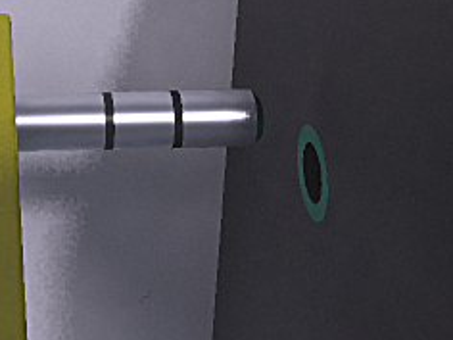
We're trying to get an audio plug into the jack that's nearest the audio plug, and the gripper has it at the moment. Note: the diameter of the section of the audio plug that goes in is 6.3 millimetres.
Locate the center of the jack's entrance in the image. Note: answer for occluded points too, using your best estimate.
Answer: (312, 172)
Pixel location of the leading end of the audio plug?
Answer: (258, 117)
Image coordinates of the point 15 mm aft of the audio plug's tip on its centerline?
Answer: (124, 120)
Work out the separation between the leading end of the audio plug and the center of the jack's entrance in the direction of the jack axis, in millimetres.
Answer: 4.9
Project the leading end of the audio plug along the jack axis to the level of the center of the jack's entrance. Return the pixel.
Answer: (302, 115)
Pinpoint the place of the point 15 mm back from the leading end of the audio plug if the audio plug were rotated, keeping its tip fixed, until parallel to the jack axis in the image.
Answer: (125, 125)
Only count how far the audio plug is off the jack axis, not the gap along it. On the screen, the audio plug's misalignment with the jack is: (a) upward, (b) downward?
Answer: (a) upward
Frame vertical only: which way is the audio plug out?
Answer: Toward the top
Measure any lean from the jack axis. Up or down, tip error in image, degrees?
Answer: Down 2°
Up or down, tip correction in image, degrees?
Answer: Up 2°
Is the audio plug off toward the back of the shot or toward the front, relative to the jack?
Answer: Toward the back
